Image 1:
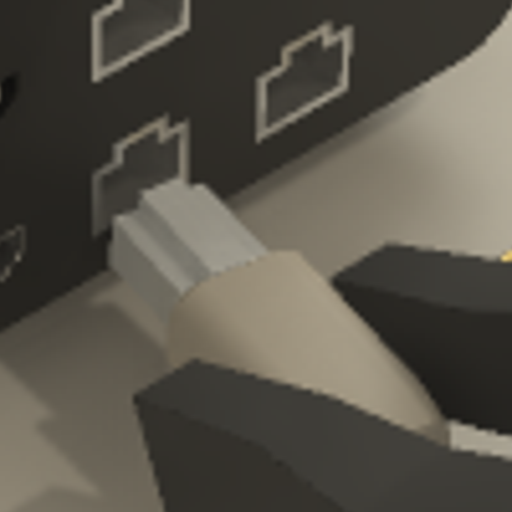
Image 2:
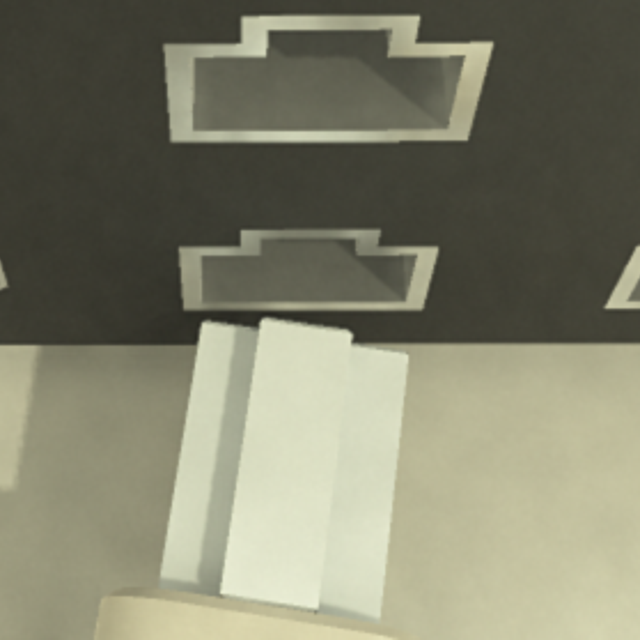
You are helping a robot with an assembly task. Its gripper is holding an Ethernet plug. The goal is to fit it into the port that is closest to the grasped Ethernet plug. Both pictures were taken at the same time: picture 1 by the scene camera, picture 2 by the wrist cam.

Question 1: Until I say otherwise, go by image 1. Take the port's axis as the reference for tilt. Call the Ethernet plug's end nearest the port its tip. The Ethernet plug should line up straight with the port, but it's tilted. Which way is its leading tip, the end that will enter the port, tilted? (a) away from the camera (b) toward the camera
a
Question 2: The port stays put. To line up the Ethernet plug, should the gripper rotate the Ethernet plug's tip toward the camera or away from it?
Rotate the tip 2.7° toward the camera.
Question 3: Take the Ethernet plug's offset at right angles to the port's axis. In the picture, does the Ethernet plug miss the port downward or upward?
It misses downward in the picture.
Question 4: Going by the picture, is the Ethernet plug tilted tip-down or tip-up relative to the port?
tip-up
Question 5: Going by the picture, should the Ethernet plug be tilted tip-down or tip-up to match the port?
tip-down
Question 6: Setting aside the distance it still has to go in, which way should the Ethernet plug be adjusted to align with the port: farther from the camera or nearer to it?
Nearer
